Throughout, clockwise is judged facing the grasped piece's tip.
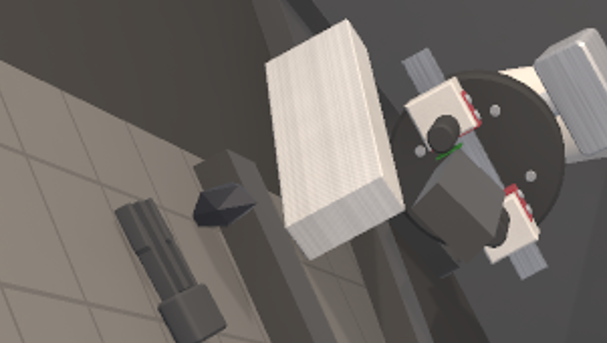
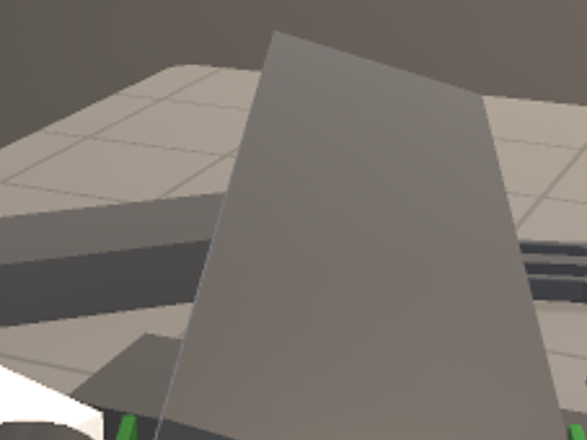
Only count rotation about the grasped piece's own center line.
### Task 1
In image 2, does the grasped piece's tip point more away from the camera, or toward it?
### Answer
Away

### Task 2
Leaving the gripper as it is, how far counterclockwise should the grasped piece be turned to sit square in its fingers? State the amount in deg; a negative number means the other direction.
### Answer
-17
